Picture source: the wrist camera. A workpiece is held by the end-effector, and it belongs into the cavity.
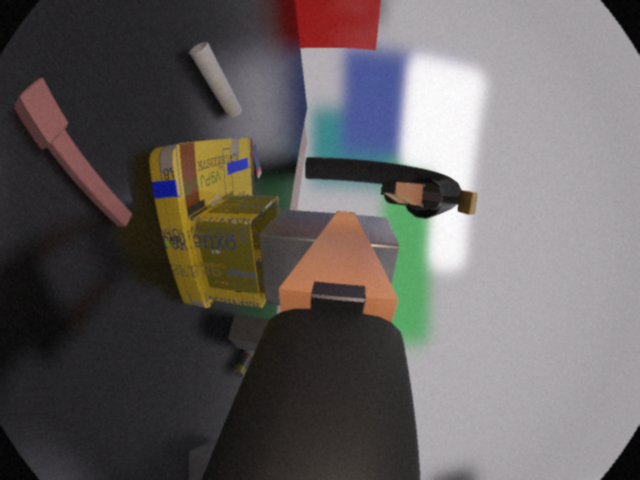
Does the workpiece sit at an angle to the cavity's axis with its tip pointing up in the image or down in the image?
Up

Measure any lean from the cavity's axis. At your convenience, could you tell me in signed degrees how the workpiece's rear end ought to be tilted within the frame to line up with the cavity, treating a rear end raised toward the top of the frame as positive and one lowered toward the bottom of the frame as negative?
+1.6°
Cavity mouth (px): (269, 248)
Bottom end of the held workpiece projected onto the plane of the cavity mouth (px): (270, 252)
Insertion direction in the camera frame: [-1.00, -0.06, 0.07]
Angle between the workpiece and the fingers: 90.0°
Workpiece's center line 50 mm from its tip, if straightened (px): (342, 257)

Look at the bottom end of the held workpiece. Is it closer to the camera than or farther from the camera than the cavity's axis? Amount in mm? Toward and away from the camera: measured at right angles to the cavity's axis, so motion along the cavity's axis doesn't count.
Unclear from this view: somewhere between 4.0 mm closer and 7.0 mm farther. A closer look or another angle would help.
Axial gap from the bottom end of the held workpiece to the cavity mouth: 3.0 mm

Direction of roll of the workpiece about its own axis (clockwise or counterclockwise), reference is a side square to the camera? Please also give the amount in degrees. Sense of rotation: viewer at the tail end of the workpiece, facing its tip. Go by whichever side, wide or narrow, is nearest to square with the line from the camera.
Counterclockwise, 28.5°

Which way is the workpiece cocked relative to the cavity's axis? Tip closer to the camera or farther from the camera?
Farther

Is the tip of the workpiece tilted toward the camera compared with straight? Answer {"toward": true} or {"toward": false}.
{"toward": false}
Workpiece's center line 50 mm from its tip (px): (342, 259)
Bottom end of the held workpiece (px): (274, 252)
